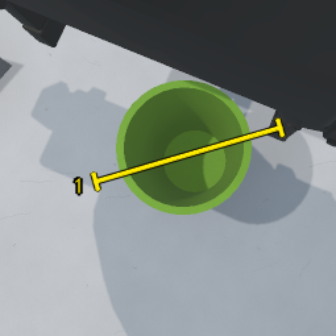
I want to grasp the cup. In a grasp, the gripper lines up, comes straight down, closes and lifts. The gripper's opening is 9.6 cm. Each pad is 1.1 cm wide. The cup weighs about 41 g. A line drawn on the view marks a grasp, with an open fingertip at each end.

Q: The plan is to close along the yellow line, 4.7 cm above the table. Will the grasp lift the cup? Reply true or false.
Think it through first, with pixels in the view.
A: Open fingertips: (95, 181) and (280, 127)
Way in: clear.
The fingers overlap it by 2.8 cm from their tips.
Width at the pads: 5.8 cm
Once gripped, the pads press on it head-on.
Weight: about 41 g
Center of mass: (190, 155), 0.2 cm horizontally from the middle of where it's gripped
The pads can hold that.
Answer: true
